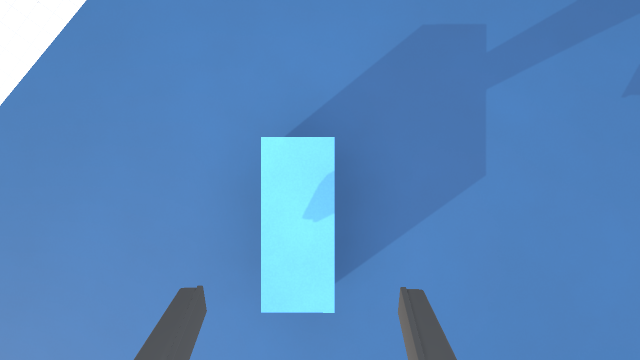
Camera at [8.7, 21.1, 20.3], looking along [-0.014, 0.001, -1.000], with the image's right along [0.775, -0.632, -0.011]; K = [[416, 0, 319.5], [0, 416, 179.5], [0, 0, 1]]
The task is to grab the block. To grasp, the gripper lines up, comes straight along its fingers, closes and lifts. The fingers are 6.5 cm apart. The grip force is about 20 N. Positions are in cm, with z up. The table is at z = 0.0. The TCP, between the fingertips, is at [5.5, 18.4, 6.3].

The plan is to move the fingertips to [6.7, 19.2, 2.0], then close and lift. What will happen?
It's held firmly, and lifts cleanly.

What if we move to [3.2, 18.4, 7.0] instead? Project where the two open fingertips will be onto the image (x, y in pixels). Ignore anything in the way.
[145, 348] and [347, 349]

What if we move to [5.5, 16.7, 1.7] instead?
[260, 298] and [405, 299]

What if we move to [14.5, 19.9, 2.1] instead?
[371, 113] and [521, 114]
